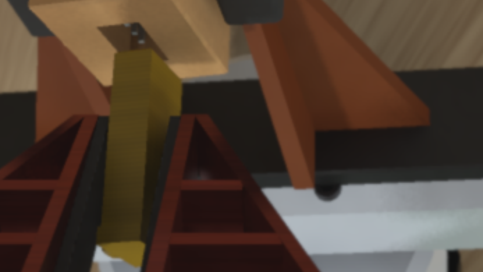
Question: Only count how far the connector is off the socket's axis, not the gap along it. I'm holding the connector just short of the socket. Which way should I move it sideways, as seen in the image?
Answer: Left.

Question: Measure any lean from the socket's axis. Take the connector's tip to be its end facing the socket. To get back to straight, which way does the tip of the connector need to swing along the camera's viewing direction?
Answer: Away from the camera

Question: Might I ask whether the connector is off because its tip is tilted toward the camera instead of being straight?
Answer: Yes

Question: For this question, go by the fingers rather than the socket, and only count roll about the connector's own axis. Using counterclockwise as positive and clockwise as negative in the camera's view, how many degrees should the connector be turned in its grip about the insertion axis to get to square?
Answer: -15°
